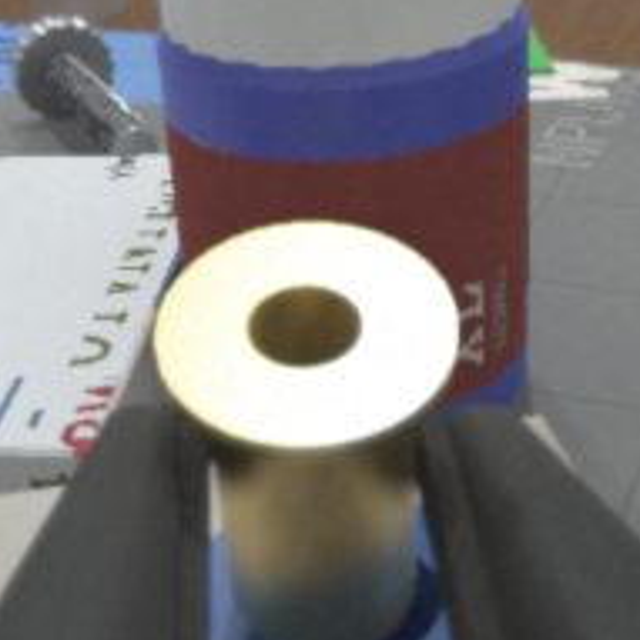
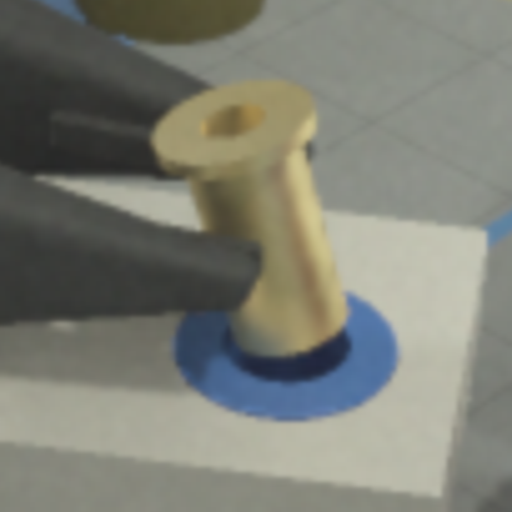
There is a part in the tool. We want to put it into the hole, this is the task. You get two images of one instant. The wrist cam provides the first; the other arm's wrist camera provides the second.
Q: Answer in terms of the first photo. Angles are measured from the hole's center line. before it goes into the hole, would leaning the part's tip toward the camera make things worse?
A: no

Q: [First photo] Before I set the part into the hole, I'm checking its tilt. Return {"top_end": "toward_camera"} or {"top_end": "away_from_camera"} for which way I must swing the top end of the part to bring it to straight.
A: {"top_end": "away_from_camera"}

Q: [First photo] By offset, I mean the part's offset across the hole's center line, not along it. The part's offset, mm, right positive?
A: -1 mm

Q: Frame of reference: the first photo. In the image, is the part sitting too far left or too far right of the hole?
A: Left

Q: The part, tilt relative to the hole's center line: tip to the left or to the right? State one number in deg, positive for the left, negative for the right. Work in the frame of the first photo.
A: 0
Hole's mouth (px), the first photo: (341, 596)
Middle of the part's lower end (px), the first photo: (322, 575)
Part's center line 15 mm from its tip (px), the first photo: (313, 455)
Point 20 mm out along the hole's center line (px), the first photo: (327, 381)
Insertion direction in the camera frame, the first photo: [0.09, 0.90, 0.43]
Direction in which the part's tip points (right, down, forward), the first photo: [0.09, 0.74, 0.66]
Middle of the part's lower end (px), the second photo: (290, 322)
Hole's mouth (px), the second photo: (286, 342)
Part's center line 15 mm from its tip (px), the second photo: (261, 218)
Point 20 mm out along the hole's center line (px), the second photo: (292, 207)
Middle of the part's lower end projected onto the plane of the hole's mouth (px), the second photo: (290, 336)
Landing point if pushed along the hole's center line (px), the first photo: (323, 597)

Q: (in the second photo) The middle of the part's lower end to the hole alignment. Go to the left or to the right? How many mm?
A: 0 mm
